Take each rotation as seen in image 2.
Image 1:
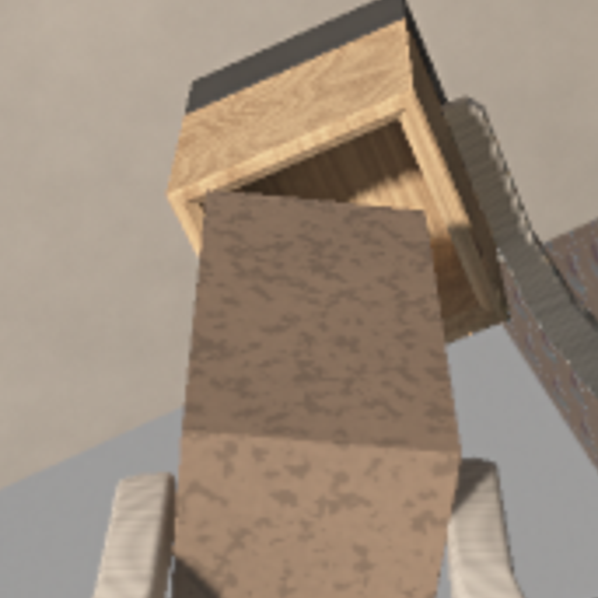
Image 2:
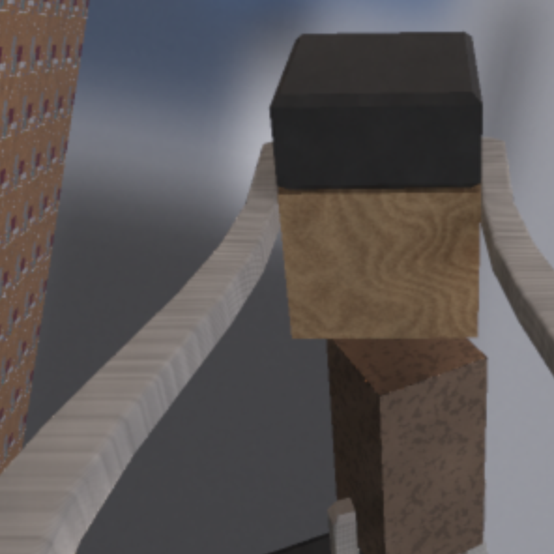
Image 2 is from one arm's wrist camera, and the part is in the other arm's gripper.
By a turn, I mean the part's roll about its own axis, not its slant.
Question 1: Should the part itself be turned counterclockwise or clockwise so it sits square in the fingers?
clockwise
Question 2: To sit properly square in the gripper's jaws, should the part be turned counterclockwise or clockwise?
clockwise
